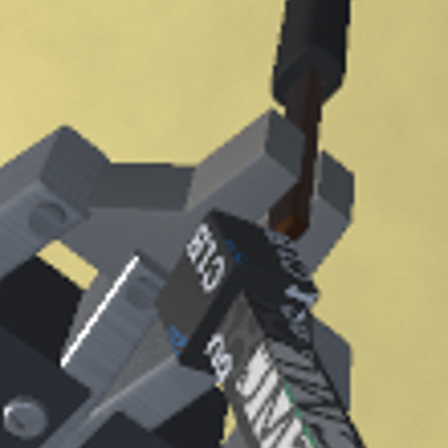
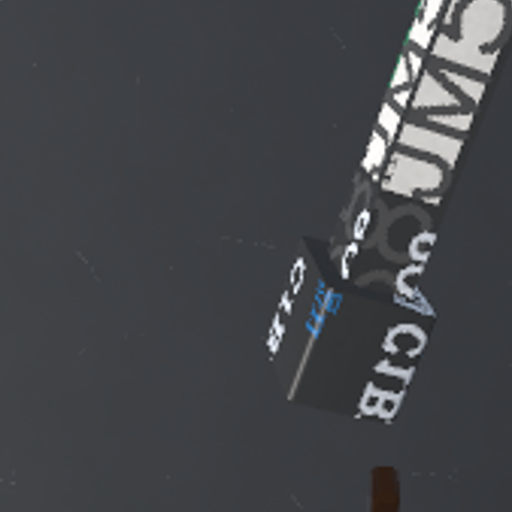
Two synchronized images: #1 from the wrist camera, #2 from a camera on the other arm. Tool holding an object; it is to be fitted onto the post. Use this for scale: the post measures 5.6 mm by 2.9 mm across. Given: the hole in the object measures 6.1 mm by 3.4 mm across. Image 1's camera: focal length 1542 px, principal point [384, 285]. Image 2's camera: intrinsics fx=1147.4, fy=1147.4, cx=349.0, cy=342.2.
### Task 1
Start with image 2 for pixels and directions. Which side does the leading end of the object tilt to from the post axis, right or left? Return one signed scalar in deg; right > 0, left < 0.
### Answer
-17

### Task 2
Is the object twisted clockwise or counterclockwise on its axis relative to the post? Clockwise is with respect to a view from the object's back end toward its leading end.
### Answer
Counterclockwise

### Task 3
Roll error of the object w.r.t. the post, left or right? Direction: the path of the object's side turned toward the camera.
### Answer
Right

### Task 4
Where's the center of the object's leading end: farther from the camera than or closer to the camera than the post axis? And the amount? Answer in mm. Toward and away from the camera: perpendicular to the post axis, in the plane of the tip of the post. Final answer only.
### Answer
2.3 mm closer

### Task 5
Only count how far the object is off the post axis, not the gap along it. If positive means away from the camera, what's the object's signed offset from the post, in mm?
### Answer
-2.3 mm

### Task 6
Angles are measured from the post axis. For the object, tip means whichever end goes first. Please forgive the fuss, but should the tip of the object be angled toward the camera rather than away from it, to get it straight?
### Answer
No

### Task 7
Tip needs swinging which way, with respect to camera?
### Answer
Away from the camera.
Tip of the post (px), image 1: [286, 237]
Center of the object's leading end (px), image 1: [222, 270]
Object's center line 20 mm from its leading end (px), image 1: [271, 375]
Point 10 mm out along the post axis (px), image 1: [280, 279]
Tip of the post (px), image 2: [385, 479]
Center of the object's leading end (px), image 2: [326, 381]
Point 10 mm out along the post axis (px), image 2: [391, 399]
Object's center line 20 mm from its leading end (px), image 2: [401, 188]
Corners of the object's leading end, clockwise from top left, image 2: [262, 338], [362, 363], [394, 427], [285, 403]
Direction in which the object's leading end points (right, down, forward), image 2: [-0.34, 0.88, 0.34]
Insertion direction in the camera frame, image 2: [-0.04, 0.85, 0.53]
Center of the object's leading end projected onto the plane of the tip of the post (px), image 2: [322, 489]
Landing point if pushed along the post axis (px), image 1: [233, 214]
